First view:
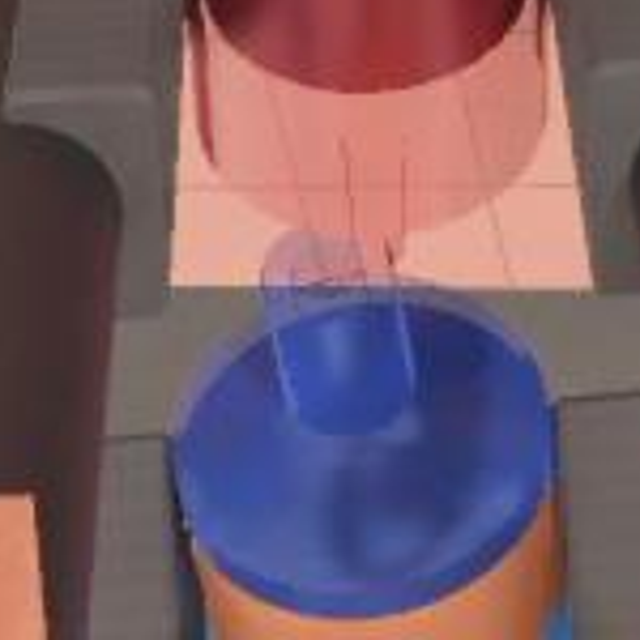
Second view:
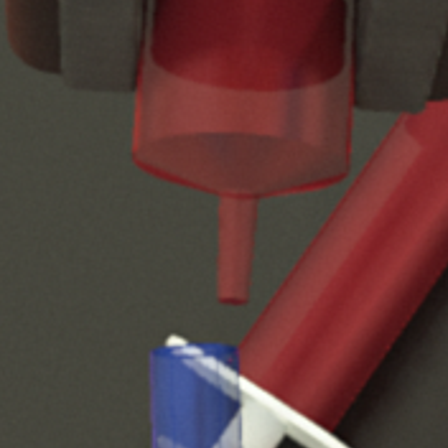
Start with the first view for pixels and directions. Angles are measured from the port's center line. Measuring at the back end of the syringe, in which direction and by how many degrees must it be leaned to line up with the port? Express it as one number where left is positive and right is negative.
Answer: +6°
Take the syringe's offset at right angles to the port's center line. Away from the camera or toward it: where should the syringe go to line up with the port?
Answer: Away from it
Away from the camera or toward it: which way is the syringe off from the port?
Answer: toward
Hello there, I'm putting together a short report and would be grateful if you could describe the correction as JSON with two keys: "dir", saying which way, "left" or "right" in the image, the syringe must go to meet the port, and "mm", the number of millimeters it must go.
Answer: {"dir": "left", "mm": 3}
